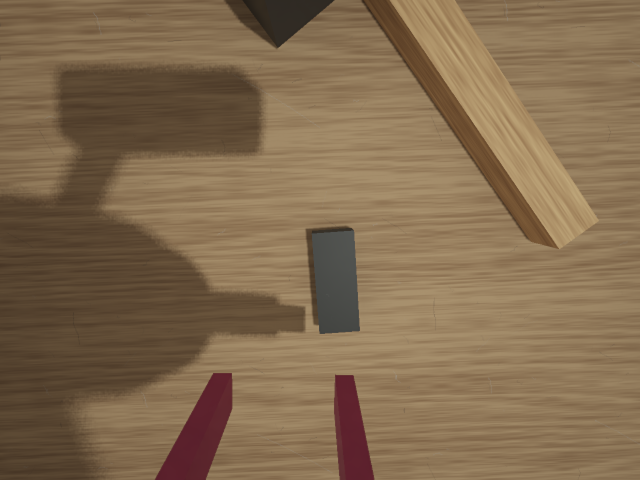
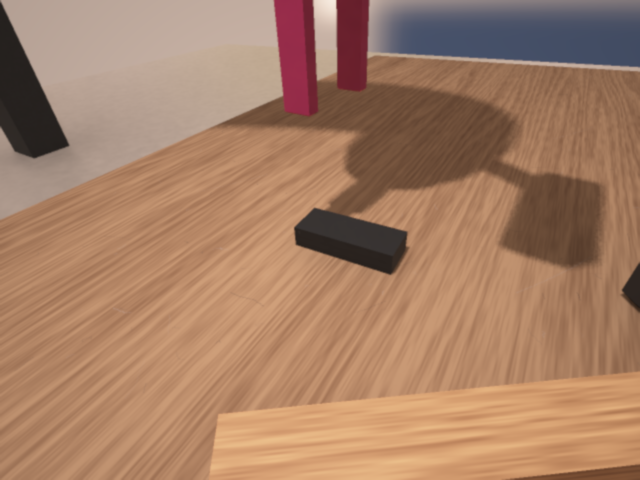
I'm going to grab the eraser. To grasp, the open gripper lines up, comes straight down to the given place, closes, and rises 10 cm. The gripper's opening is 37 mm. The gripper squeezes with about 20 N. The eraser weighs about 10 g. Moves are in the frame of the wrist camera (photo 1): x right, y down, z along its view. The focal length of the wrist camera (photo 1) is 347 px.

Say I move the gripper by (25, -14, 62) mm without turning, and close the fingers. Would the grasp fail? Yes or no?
No
